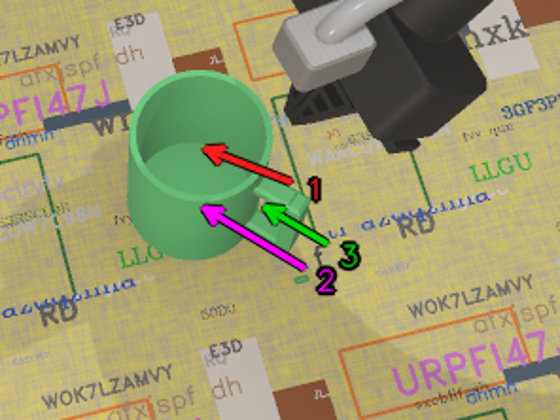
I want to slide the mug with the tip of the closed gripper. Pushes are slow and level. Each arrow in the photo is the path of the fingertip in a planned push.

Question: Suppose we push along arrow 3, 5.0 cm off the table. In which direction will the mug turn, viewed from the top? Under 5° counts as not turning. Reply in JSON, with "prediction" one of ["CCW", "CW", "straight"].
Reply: {"prediction": "straight"}
